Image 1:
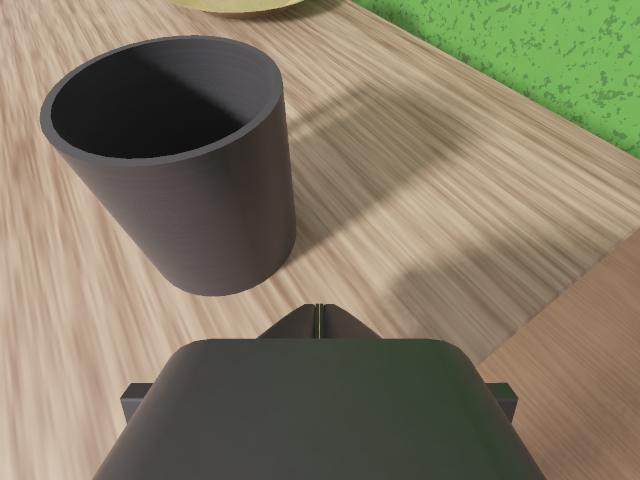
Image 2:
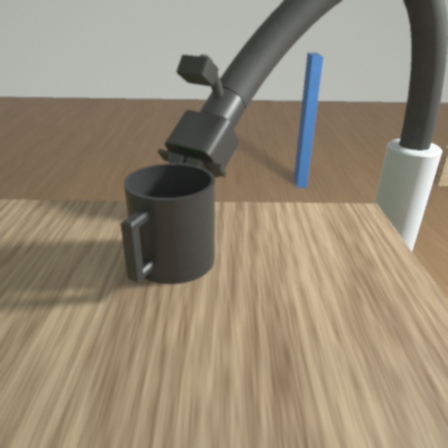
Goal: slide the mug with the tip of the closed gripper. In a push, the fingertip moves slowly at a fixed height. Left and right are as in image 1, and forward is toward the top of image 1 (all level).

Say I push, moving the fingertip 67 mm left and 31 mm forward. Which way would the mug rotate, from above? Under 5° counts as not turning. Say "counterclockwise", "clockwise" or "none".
clockwise

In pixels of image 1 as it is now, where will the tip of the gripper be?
(176, 250)

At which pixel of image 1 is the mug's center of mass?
(209, 179)

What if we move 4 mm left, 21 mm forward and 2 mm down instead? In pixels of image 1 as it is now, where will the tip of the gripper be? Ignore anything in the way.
(310, 271)

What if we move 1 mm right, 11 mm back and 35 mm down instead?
(320, 363)

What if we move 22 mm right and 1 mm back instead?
(372, 315)
